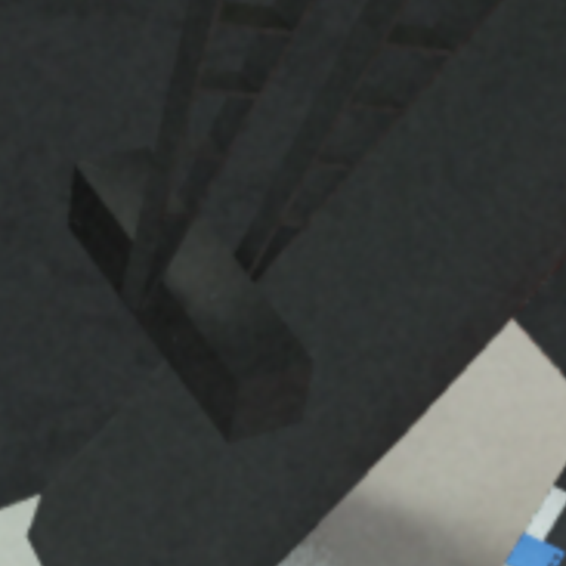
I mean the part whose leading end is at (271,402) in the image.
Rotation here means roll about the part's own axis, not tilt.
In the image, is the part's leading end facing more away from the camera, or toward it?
toward
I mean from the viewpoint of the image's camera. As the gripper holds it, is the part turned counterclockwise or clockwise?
counterclockwise
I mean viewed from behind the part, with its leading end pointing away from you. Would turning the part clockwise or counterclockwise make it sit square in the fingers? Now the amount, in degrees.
counterclockwise, 20.6 deg
